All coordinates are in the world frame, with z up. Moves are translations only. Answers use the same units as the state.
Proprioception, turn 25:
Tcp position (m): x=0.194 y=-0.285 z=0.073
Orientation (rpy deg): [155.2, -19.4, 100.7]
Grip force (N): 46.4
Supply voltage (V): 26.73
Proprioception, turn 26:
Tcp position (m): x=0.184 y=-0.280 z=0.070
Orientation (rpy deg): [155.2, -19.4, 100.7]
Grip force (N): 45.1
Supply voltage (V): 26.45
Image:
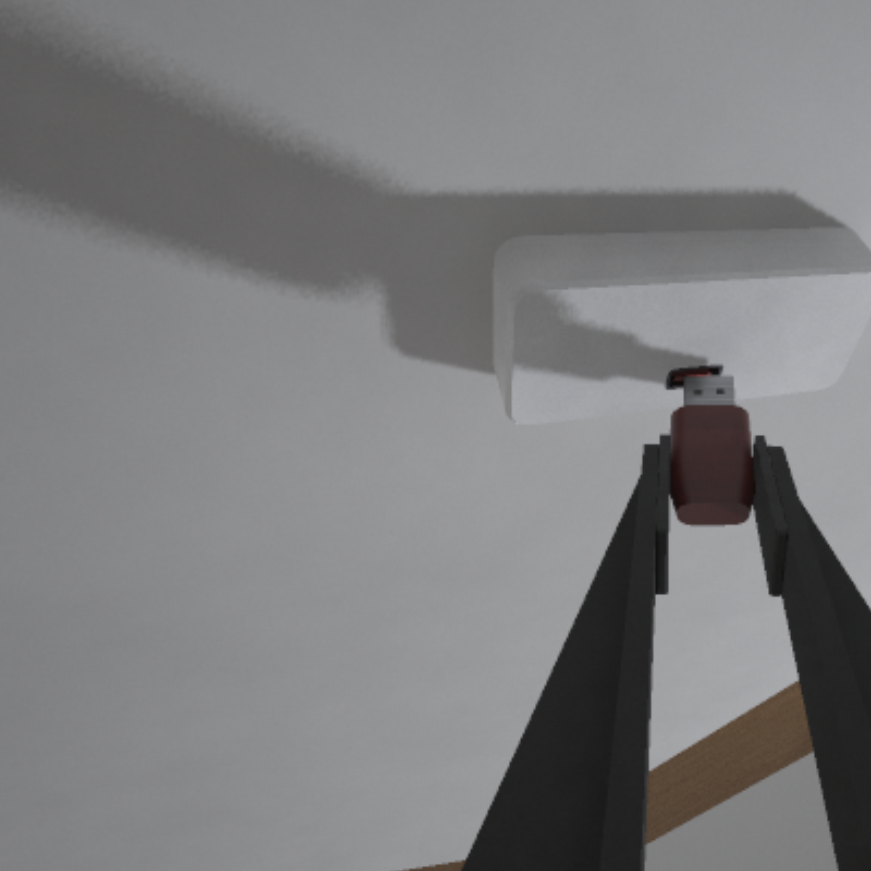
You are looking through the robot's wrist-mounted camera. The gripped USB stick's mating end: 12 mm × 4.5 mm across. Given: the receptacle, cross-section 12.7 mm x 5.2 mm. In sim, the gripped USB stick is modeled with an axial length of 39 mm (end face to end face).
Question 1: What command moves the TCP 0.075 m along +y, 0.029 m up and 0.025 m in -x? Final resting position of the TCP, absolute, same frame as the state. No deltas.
x=0.159 y=-0.205 z=0.099
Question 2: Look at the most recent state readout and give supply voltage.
26.45 V
